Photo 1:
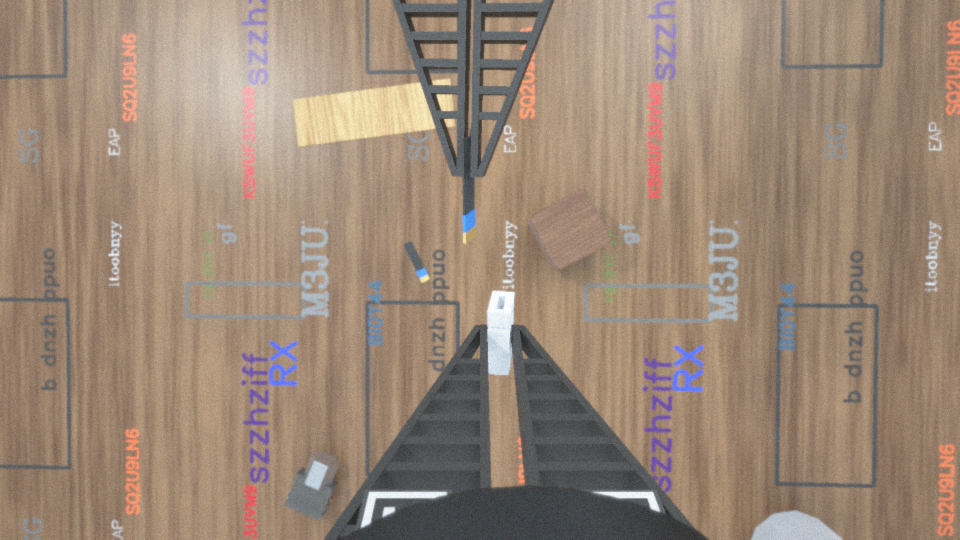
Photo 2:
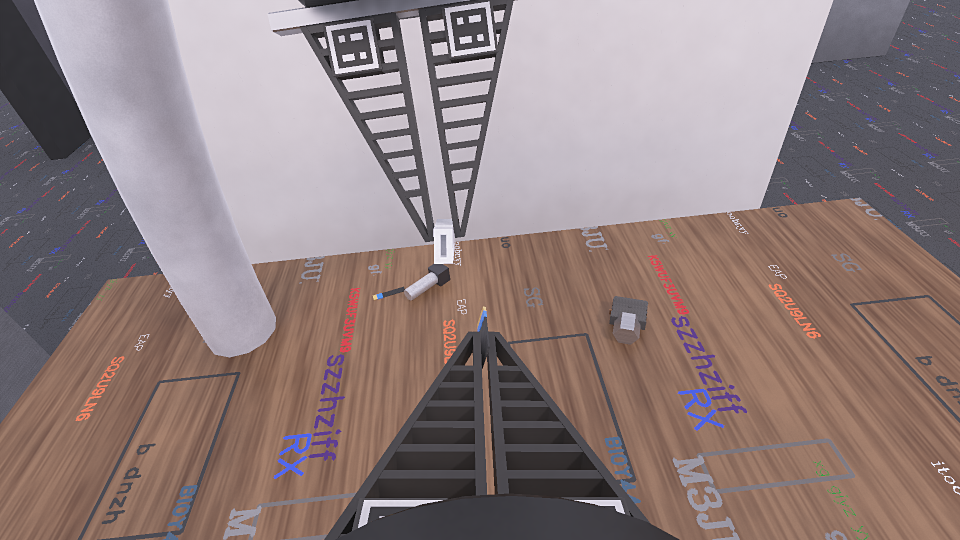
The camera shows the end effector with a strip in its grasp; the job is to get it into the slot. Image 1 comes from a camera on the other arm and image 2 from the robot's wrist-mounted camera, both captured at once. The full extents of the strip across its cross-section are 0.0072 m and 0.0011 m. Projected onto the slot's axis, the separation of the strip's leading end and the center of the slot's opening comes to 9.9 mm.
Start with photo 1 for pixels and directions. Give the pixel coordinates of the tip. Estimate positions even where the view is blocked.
(469, 239)

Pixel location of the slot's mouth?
(501, 301)

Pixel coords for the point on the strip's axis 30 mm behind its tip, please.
(468, 151)

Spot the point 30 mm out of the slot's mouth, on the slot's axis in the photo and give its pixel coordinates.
(503, 208)

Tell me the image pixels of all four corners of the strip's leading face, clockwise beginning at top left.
(463, 243), (472, 235), (475, 236), (466, 243)

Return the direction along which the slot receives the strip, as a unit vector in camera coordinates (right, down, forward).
[0.00, 0.90, 0.45]

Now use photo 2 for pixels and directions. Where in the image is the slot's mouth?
(443, 246)

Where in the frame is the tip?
(481, 316)

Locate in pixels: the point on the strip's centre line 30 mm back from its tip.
(484, 351)

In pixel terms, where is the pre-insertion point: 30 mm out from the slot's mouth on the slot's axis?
(438, 267)

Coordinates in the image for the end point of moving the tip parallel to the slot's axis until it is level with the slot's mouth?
(480, 306)

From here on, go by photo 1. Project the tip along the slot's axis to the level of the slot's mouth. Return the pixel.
(469, 265)

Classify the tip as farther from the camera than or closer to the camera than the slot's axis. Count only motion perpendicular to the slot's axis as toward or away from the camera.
farther

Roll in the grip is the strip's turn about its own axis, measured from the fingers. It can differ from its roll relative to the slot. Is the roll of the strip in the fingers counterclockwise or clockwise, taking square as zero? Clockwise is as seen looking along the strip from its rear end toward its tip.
clockwise

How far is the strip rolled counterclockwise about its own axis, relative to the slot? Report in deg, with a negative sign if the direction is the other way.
-17

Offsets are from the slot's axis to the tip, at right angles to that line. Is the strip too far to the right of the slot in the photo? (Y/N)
N

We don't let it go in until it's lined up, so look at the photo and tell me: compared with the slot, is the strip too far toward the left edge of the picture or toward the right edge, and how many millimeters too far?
Toward the left edge, 10.4 mm

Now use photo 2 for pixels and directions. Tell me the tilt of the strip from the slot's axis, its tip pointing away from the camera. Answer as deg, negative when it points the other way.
0

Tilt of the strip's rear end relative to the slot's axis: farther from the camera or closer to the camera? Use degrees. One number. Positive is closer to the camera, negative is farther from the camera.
0

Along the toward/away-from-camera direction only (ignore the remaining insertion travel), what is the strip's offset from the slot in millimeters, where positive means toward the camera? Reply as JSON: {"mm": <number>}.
{"mm": -22.7}

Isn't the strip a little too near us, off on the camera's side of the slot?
No
